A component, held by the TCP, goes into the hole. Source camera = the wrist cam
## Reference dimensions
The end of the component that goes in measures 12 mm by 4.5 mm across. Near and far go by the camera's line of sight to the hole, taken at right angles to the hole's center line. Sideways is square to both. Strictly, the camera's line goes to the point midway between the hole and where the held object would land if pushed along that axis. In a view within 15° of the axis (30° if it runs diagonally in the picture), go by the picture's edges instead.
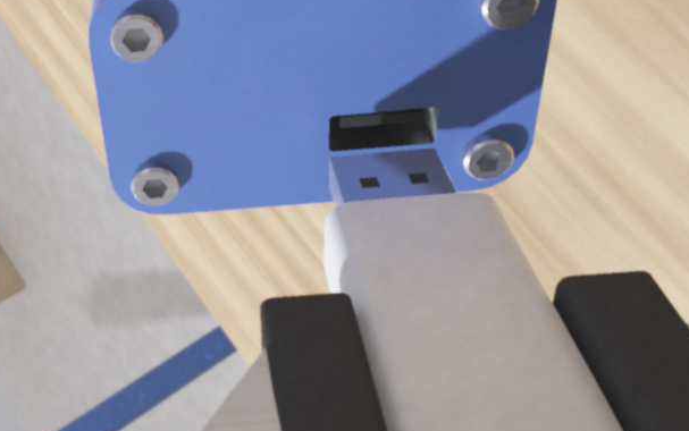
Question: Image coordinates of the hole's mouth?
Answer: (382, 129)

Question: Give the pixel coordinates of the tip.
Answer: (381, 166)

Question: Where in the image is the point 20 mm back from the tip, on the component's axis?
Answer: (428, 287)

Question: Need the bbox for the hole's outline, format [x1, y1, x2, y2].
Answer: [328, 106, 438, 152]

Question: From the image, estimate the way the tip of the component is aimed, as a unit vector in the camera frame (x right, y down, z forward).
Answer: [0.00, -0.56, 0.83]

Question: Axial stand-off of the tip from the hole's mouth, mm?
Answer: 4 mm

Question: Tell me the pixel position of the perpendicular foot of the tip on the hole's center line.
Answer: (390, 149)

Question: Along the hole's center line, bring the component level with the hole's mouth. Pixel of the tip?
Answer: (373, 147)

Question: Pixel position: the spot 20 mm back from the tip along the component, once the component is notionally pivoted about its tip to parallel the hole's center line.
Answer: (427, 286)

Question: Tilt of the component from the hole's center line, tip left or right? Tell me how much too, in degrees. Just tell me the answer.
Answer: 0 degrees

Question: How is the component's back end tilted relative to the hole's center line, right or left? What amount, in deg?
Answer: 0 degrees

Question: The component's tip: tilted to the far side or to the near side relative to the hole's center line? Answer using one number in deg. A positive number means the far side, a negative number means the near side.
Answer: -1

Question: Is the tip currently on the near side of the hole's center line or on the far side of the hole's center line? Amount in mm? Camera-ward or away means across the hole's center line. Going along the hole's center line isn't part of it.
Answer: 2 mm to the far side

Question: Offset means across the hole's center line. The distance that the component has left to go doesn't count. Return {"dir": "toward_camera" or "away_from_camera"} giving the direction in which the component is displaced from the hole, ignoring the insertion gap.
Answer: {"dir": "away_from_camera"}

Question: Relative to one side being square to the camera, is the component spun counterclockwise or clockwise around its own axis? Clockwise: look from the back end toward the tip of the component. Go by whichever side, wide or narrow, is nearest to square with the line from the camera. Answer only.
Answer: Clockwise
